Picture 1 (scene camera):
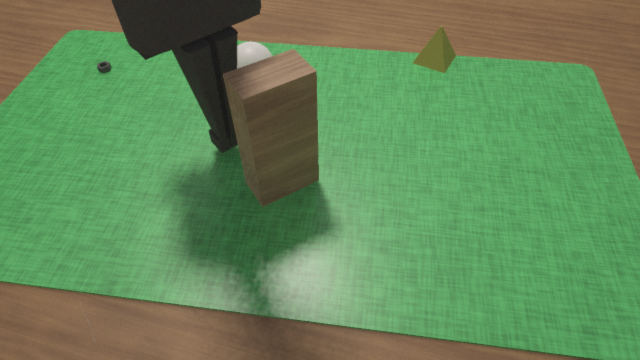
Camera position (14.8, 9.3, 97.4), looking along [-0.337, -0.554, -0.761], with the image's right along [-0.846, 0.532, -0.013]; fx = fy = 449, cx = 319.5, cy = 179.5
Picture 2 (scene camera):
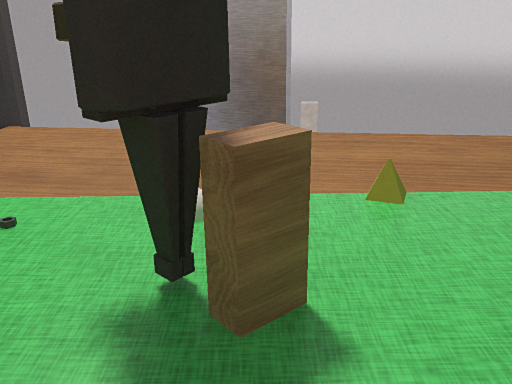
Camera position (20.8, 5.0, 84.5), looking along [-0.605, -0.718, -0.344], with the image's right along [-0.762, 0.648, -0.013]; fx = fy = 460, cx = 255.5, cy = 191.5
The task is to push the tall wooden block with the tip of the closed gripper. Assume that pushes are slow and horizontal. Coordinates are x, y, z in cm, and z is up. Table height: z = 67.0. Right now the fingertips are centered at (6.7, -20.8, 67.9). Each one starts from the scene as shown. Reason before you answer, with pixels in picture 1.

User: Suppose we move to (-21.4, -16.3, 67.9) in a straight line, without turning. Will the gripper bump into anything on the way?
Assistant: Path of the gripper's tip: (226, 142) to (479, 67)
Height above the table: 0.9 cm to 0.9 cm
Nothing is in the way.
Answer: No.

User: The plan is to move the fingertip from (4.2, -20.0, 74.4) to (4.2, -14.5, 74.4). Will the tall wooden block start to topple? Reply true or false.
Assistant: Center of mass: (276, 133)
Path: (244, 81) to (275, 118)
The push is 7.4 cm up, and the edge of the base is 1.6 cm past the center of mass.
Tipping takes table friction over about 0.2, and most tables have more.
Answer: true
